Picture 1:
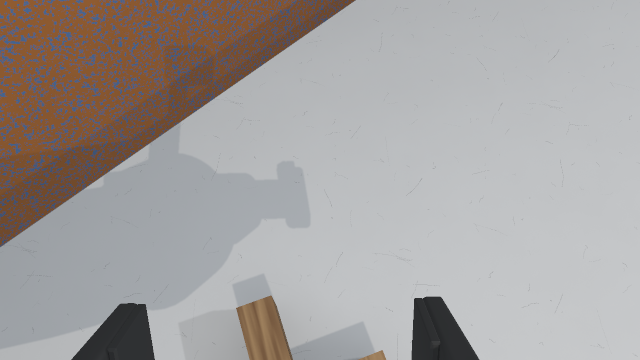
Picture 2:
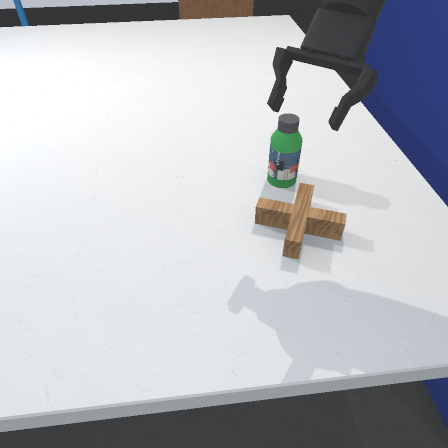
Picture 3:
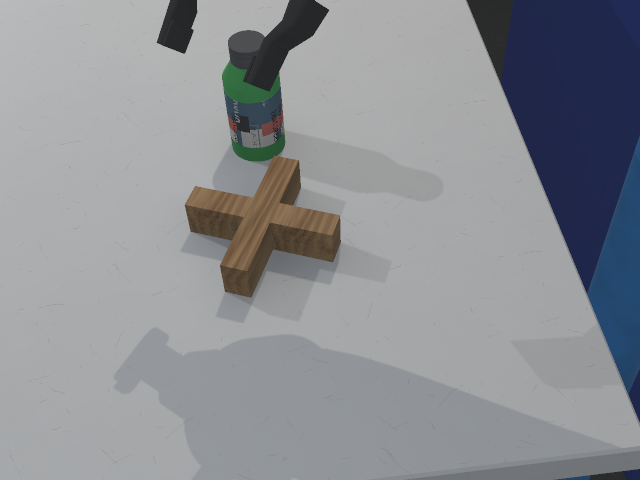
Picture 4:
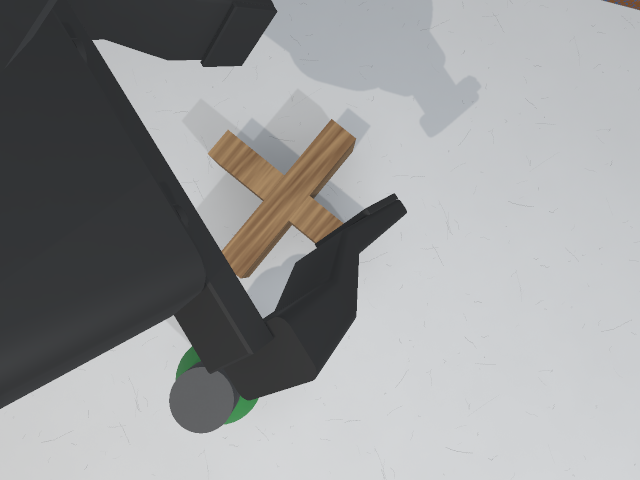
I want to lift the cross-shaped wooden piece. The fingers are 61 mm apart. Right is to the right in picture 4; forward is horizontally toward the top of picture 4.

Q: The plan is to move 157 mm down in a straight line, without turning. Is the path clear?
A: No.
